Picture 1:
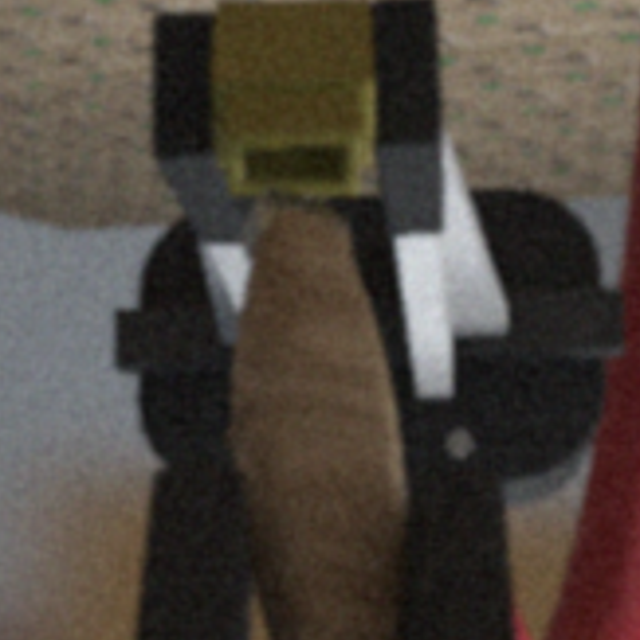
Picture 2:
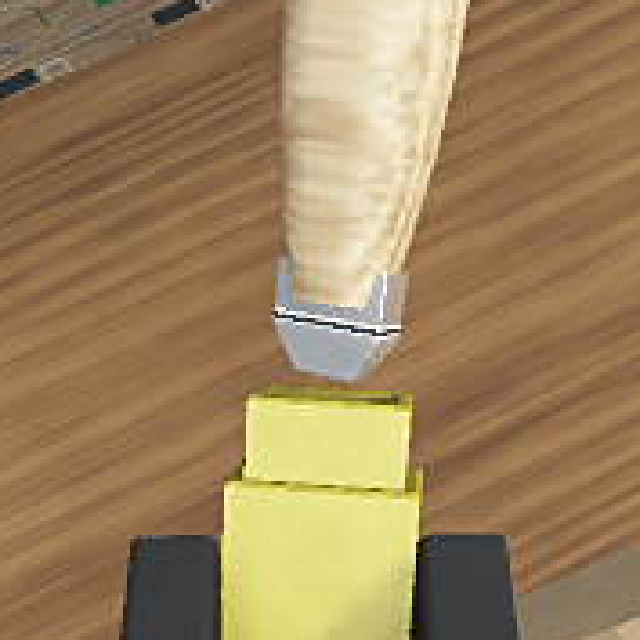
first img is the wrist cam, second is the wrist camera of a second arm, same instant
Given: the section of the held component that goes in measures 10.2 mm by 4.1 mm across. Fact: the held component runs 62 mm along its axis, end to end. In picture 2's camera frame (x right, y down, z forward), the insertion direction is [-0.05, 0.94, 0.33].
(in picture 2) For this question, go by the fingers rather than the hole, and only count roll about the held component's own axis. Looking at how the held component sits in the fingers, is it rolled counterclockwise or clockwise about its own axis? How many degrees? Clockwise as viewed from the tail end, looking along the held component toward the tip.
clockwise, 24 degrees
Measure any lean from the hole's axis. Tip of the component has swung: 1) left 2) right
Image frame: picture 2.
1
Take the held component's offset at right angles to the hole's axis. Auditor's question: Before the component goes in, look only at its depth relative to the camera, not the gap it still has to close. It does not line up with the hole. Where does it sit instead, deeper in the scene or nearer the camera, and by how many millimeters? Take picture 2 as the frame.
Nearer the camera, 2.9 mm
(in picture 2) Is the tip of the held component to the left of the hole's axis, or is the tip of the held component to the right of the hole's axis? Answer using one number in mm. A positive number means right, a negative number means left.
-0.3
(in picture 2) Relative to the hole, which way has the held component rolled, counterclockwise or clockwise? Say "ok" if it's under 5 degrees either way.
clockwise
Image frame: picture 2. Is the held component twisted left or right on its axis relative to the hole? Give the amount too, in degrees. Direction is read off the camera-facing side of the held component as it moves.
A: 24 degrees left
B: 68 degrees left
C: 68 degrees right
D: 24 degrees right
A
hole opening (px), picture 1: [293, 166]
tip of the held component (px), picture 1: [292, 202]
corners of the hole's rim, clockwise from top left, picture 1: [241, 148], [344, 147], [343, 184], [242, 185]
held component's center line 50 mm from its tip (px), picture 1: [328, 571]
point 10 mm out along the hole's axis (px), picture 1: [292, 226]
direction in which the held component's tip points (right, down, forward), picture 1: [-0.06, -0.77, 0.64]
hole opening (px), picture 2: [332, 394]
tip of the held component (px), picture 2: [330, 374]
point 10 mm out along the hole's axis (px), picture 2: [339, 278]
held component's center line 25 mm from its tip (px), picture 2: [368, 61]
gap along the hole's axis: 2.2 mm
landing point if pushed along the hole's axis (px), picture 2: [328, 400]
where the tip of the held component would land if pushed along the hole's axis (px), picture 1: [292, 189]
